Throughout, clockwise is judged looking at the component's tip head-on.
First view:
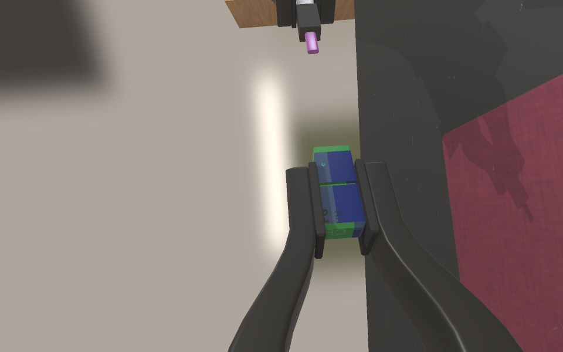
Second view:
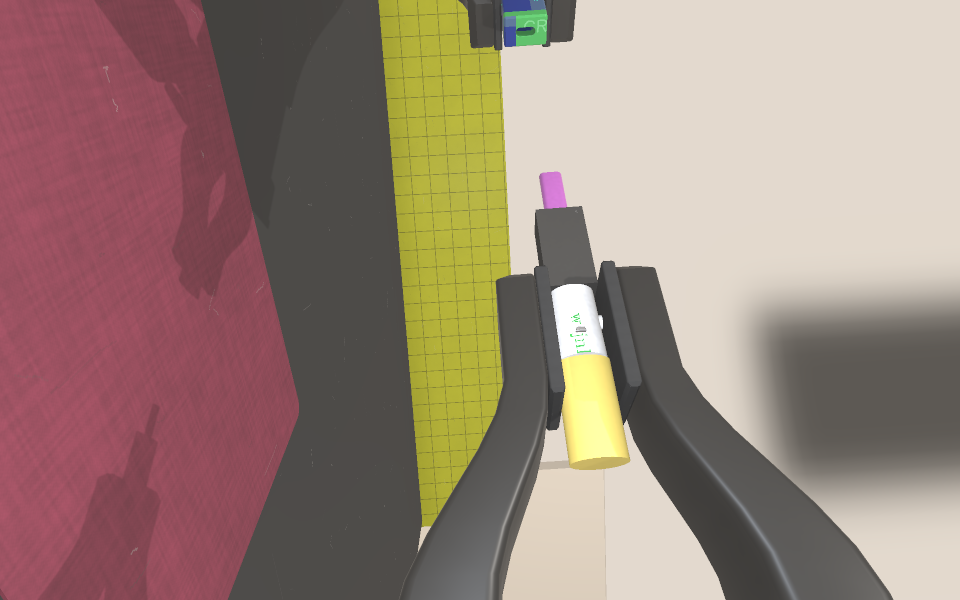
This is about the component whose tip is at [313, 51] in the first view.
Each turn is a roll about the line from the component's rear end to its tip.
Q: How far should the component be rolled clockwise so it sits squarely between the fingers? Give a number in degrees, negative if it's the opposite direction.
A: 0
